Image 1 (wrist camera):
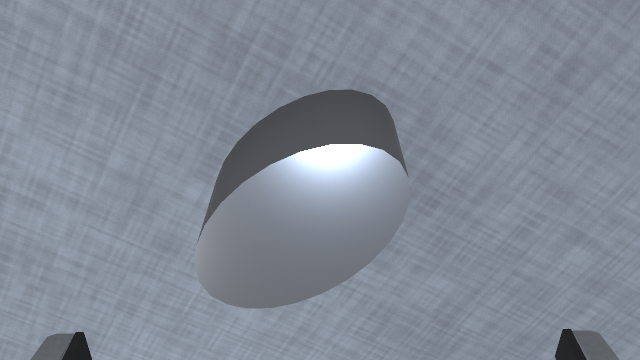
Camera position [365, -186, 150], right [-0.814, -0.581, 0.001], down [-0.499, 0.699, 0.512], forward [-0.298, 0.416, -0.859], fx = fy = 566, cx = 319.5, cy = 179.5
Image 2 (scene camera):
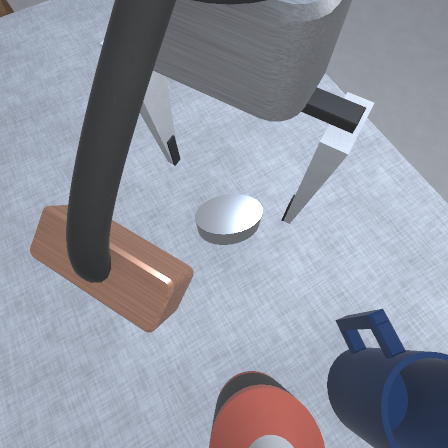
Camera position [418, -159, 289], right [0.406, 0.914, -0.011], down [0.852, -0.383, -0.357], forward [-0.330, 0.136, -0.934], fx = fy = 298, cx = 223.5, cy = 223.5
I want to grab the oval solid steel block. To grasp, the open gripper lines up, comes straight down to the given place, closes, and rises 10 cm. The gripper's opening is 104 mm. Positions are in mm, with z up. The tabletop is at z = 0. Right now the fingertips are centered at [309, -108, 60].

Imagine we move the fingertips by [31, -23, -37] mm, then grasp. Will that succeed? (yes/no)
no

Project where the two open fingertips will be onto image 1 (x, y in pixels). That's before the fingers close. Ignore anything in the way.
[59, 123] and [484, 120]
